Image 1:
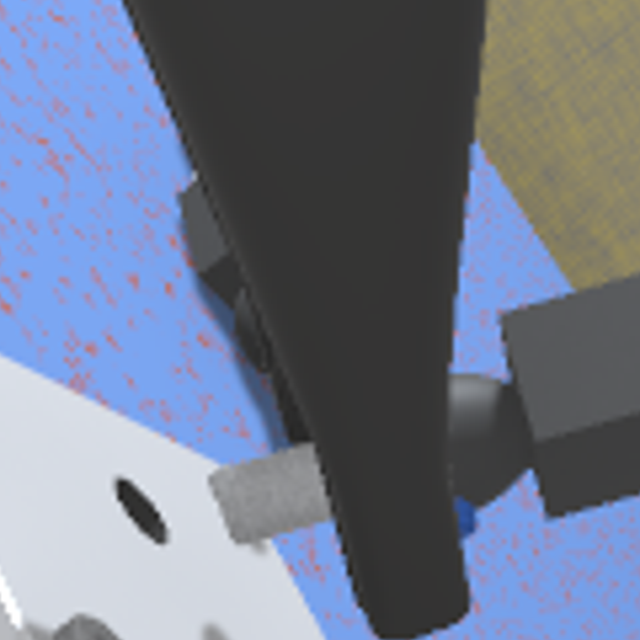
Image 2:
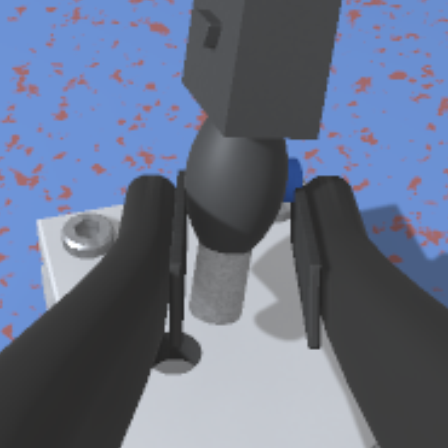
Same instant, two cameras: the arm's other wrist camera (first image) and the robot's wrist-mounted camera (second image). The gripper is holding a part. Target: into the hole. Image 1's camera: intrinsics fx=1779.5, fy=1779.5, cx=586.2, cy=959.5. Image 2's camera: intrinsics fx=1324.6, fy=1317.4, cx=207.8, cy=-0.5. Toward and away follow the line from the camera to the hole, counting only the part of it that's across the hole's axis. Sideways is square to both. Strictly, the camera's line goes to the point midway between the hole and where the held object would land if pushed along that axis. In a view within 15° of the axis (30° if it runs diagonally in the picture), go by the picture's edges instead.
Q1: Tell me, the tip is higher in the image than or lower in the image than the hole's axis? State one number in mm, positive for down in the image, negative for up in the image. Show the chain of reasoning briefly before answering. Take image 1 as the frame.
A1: Tip at (224, 509), hole at (141, 511)
Gap along the axis ≈ 6.4 mm
Pushed straight in, it lands at (160, 556)
Its miss has a component of 47.5 px down in the image
Scale that way ≈ 13.74 px/mm
Offset = 47.5 / 13.74 = 3.5 mm
So: 3.5

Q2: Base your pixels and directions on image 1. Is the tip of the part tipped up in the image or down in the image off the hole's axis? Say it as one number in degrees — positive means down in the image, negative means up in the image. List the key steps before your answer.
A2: Tip at (224, 509)
30 mm back along its center line: (606, 399)
If it were straight, that would be at (551, 270)
The difference has a component of 140.6 px down in the image
At about 14.22 px/mm, that's 140.6 / 14.22 = 9.9 mm
Its tail end leans asin(9.9 / 30) = 19° that way, so its tip points up in the image
So: -19

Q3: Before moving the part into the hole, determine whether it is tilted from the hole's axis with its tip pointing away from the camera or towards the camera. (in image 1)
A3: towards

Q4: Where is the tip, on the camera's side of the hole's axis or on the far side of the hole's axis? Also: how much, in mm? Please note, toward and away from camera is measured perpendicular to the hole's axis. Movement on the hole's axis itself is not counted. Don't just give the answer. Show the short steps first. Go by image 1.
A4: Image 1: tip at (224, 509), hole at (141, 511)
Image 2: tip at (214, 312), hole at (173, 352)
Let g be the gap along the axis, d the offset away from image 1's camera, and s the offset downward in image 1
s ≈ 3.5 mm
In image 1 it looks 5.1 mm out along the axis: 0.94 g + 0.33 d = 5.1
In image 2 it looks 4.5 mm across the axis (right is positive): -0.65 d + 0.76 s = 4.5
Solving: g = 6.4 mm, d = -2.8 mm
So: camera's side, 2.8 mm
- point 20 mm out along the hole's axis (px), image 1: (346, 359)
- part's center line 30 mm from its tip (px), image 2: (256, 50)
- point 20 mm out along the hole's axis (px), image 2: (171, 222)
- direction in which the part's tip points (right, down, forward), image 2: [-0.14, 0.96, 0.25]
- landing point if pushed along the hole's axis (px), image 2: (214, 351)

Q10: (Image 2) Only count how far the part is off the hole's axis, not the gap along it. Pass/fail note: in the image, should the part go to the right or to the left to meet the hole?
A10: To the left

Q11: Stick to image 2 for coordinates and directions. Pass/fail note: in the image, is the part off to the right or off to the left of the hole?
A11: Off to the right
